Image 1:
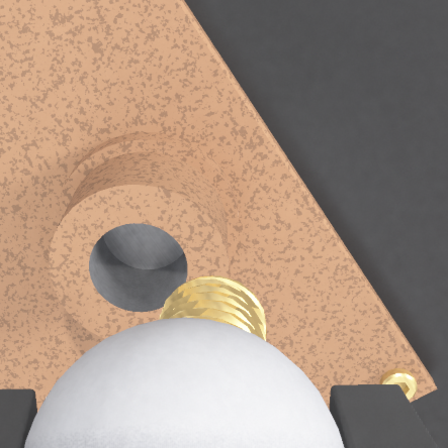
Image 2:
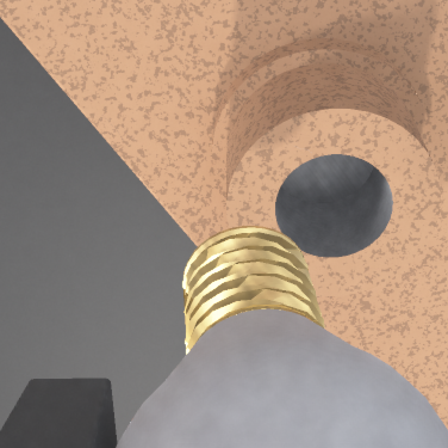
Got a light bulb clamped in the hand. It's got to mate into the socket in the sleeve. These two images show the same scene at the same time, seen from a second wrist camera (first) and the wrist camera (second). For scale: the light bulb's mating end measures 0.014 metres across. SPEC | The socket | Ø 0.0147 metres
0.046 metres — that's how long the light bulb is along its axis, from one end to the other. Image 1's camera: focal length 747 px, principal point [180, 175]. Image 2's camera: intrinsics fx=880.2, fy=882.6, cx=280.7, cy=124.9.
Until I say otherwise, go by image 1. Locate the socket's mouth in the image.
[138, 268]
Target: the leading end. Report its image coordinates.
[214, 322]
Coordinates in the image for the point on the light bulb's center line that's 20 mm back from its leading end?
[197, 410]
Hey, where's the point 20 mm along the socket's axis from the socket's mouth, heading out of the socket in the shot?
[122, 343]
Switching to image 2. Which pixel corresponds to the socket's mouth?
[334, 207]
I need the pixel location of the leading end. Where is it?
[245, 274]
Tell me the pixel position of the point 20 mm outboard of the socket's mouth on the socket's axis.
[355, 304]
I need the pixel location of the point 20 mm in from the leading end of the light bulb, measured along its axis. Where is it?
[268, 415]
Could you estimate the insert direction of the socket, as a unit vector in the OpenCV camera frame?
[-0.05, -0.42, 0.91]
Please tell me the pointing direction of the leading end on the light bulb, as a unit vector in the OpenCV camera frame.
[-0.14, -0.48, 0.87]
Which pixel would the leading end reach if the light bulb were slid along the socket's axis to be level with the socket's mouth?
[243, 208]
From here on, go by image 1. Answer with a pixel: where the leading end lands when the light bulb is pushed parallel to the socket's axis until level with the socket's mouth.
[214, 271]
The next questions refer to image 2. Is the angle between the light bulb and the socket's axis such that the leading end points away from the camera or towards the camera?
towards
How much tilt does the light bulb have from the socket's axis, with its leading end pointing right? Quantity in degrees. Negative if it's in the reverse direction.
-4
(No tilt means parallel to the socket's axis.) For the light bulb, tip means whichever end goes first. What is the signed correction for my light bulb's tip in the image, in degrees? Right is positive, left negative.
4°
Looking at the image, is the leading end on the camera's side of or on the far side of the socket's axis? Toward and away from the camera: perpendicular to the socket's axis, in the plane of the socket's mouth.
camera's side
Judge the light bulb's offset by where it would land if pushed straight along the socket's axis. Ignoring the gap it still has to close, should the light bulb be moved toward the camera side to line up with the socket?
No
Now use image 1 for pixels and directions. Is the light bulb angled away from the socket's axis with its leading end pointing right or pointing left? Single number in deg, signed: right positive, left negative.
5
